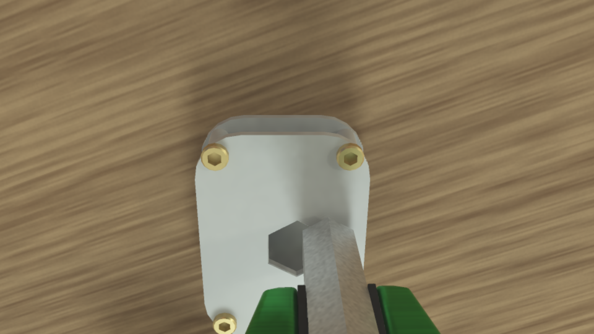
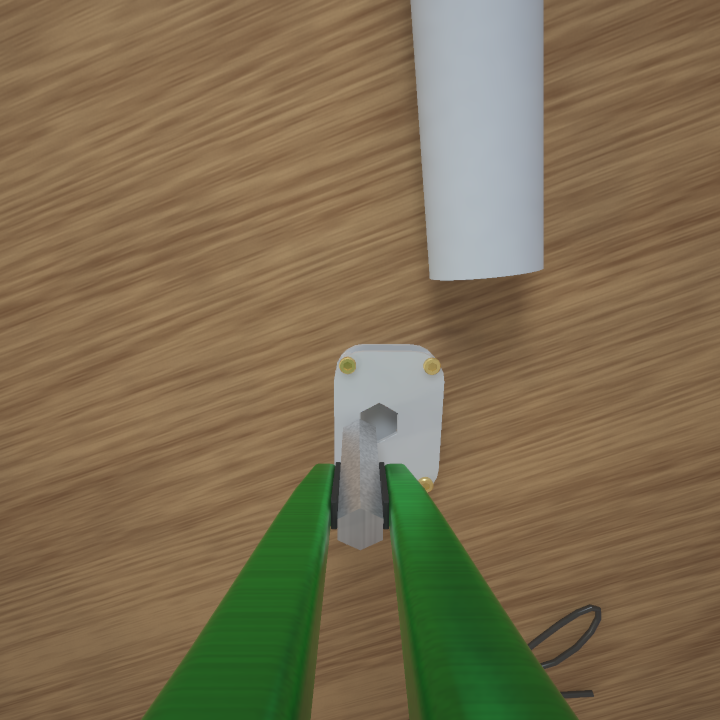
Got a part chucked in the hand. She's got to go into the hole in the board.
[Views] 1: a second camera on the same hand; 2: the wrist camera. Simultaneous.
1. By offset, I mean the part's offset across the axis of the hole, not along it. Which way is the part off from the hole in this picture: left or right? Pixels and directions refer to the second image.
left

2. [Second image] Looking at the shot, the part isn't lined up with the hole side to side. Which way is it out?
Left

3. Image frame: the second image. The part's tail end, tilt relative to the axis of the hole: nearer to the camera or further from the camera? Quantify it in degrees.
further, 5.4°

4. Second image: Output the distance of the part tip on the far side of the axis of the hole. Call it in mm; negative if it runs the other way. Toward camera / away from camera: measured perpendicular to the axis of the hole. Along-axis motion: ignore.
3.4

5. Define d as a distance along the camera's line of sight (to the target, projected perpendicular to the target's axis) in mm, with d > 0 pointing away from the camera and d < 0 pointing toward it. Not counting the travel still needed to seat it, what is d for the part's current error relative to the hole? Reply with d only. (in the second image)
3.4
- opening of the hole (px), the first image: (296, 249)
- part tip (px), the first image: (327, 243)
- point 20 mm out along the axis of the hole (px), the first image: (298, 296)
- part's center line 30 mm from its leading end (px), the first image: (337, 310)
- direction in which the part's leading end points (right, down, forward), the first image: [-0.02, -0.36, 0.93]
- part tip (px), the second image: (359, 435)
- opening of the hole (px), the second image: (378, 423)
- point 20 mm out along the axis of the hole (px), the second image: (381, 445)
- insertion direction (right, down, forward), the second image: [0.00, -0.26, 0.97]
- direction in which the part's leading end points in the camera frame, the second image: [-0.01, -0.35, 0.94]
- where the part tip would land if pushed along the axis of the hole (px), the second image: (359, 432)
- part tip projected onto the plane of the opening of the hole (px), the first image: (326, 236)
